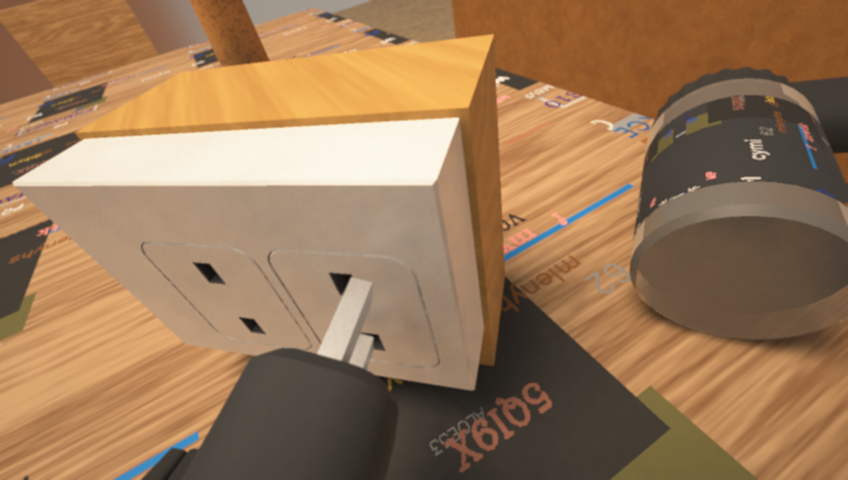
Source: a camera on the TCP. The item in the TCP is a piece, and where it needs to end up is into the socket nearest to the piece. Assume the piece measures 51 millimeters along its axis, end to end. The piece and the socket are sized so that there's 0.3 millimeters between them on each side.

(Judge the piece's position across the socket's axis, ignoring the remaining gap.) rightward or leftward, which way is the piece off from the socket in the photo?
rightward
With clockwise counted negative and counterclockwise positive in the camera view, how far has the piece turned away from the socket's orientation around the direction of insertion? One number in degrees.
-16°
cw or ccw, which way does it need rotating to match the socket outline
ccw
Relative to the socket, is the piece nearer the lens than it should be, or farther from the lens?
Nearer
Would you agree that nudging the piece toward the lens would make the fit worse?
Yes
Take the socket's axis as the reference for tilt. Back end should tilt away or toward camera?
toward
